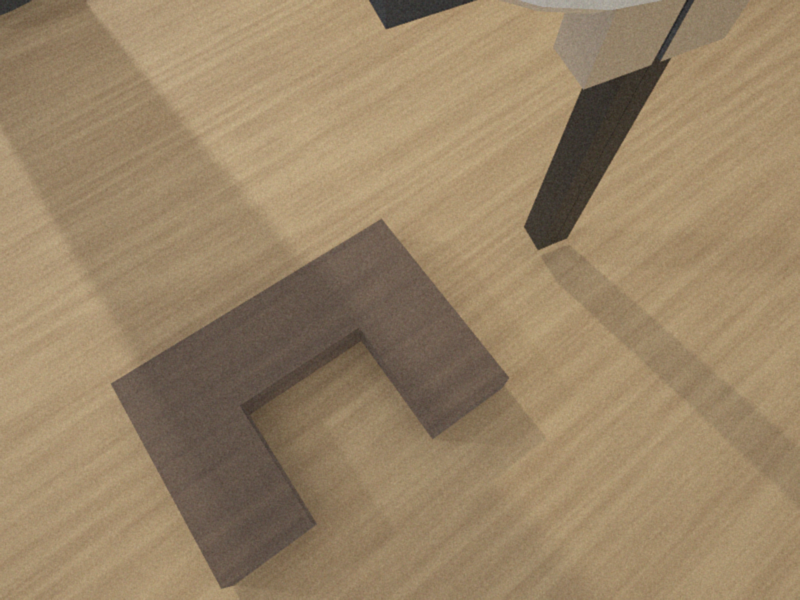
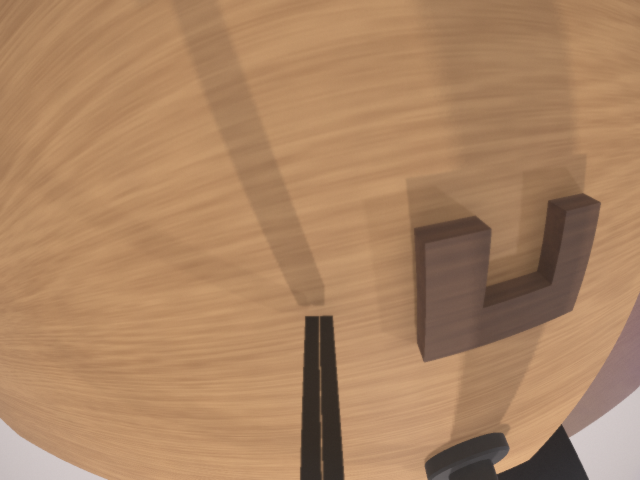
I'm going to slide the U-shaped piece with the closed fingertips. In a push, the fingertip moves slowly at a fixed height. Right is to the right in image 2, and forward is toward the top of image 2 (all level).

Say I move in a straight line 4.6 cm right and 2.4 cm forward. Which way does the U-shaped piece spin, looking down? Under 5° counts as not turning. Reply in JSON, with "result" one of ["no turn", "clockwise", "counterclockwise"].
{"result": "clockwise"}
